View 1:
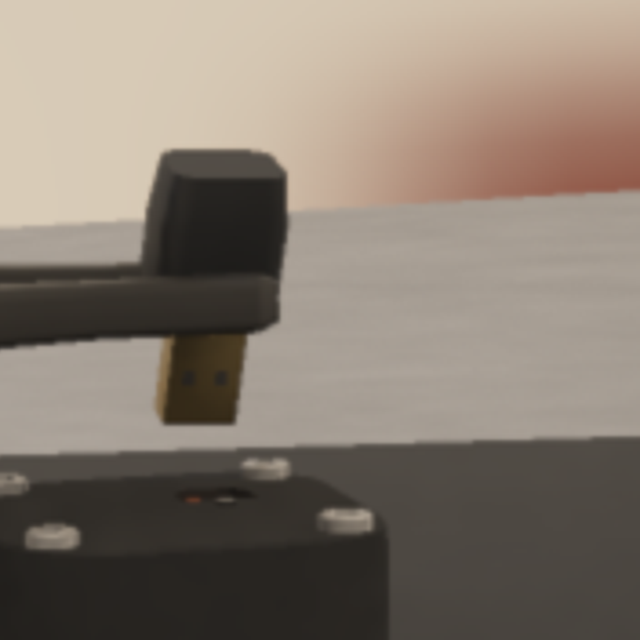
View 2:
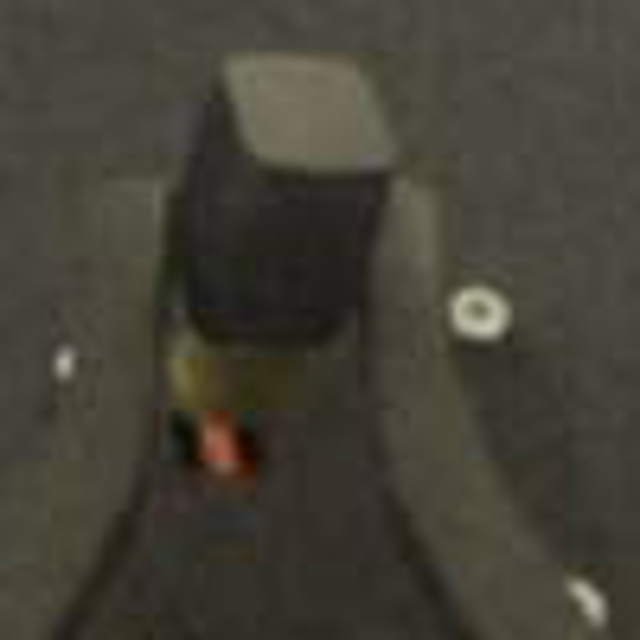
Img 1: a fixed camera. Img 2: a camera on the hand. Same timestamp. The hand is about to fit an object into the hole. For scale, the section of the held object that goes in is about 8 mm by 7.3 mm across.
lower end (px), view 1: (191, 413)
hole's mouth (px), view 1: (212, 494)
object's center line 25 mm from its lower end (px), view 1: (218, 201)
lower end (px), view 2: (219, 391)
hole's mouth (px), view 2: (217, 433)
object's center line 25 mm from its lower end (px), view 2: (294, 157)
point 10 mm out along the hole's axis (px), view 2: (215, 365)
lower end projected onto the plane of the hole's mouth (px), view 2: (221, 454)
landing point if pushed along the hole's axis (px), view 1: (193, 495)
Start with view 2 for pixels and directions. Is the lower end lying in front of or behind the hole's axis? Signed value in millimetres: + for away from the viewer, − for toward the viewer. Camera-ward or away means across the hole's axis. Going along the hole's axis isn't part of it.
-2.1
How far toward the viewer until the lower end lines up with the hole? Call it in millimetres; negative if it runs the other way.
-2.1
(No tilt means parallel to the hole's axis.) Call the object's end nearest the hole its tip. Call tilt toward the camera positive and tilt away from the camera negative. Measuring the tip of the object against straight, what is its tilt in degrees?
+7°
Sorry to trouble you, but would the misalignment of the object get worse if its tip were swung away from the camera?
No
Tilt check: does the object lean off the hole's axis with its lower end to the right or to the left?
left
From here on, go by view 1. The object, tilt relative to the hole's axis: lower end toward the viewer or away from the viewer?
away
